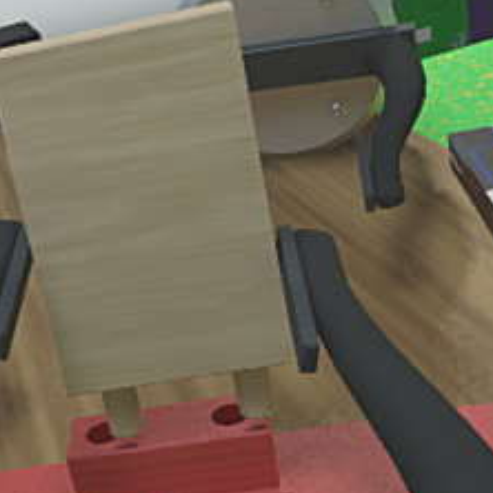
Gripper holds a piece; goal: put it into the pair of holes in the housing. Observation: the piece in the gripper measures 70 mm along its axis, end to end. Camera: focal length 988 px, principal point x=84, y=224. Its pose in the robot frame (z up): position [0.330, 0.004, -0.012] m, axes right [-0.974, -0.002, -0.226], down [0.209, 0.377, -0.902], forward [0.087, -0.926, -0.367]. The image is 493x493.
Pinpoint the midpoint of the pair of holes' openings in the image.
x=166, y=423
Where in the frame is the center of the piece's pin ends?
x=192, y=421
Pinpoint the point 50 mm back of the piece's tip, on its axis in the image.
x=135, y=152
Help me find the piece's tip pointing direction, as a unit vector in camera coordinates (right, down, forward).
[0.22, 0.94, 0.27]
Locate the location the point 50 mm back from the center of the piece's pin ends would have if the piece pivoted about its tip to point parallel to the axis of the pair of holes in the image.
x=133, y=161
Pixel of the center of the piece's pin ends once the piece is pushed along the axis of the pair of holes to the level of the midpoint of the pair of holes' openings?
x=194, y=431
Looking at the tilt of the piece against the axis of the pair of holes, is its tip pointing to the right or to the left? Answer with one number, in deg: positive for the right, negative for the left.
-1
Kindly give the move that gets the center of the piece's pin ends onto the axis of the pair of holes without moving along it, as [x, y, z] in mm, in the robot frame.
[4.9, -4.1, 0.0]
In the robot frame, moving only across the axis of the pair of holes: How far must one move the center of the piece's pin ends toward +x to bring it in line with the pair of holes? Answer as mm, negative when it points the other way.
+4.9
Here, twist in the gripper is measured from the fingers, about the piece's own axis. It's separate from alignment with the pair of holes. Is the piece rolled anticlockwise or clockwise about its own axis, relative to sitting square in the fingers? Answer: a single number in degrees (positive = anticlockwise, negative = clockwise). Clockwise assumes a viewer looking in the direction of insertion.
-2
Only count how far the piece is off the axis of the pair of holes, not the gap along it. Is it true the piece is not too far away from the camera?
Yes
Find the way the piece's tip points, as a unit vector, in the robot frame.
[0.01, 0.11, -0.99]
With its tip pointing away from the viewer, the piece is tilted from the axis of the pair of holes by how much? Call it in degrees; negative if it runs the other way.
-6
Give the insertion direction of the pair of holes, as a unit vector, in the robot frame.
[0.00, 0.00, -1.00]
